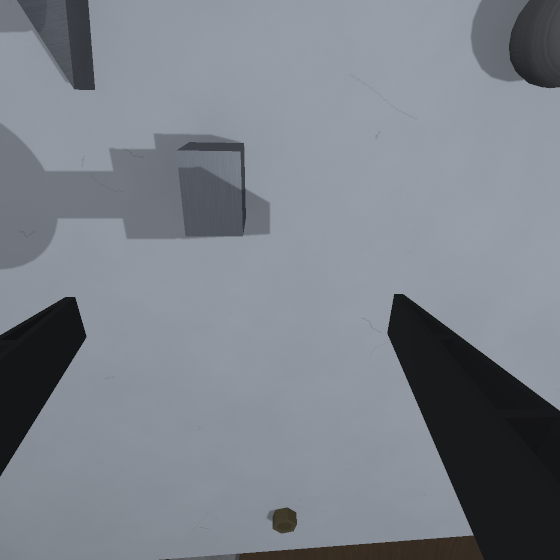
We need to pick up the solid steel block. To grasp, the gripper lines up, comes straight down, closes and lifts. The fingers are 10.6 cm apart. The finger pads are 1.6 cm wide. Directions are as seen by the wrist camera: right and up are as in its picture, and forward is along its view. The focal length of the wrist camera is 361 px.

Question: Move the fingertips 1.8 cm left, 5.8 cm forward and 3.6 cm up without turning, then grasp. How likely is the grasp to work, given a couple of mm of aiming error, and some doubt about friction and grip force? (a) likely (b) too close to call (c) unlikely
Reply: a

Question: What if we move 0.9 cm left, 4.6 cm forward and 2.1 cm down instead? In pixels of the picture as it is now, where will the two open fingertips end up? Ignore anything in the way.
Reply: (116, 352) and (341, 349)

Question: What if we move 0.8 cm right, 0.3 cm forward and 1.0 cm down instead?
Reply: (108, 344) and (409, 340)

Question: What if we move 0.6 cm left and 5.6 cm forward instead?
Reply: (132, 305) and (345, 303)

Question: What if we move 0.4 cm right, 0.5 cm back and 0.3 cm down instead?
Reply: (84, 328) and (407, 324)
